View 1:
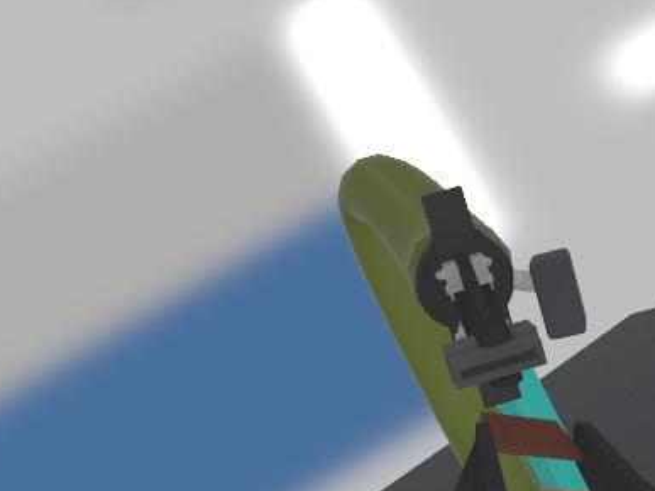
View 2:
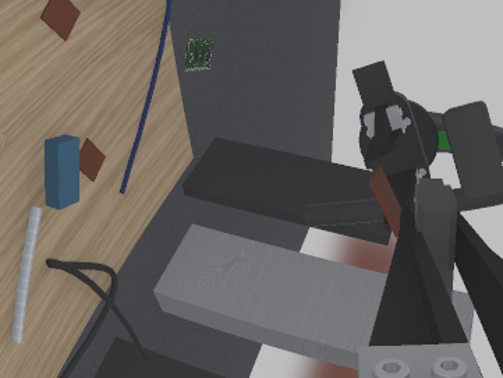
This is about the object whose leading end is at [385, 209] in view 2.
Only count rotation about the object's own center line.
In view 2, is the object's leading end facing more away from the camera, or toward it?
Toward

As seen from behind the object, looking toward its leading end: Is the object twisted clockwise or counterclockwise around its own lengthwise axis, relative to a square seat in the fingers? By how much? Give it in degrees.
Clockwise, 8°

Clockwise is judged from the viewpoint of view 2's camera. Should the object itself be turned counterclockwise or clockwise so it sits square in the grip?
Clockwise

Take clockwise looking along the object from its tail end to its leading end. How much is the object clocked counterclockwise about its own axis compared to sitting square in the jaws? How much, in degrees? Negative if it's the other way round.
-8
